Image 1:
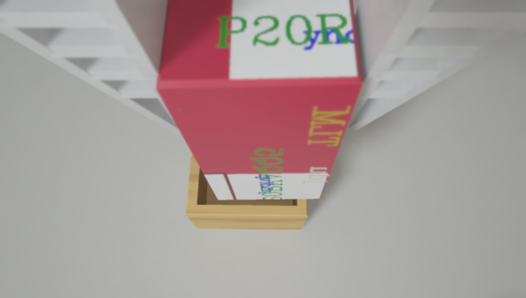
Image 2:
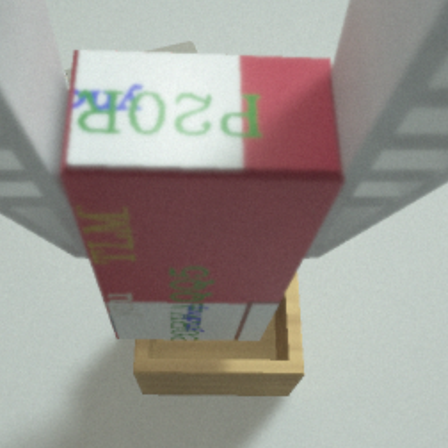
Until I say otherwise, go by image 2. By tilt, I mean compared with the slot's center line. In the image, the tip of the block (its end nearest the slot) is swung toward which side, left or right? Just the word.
left
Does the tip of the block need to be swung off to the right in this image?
Yes.
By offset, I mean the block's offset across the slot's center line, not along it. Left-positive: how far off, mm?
6.5 mm
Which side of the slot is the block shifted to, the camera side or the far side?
The far side, 0.9 mm.
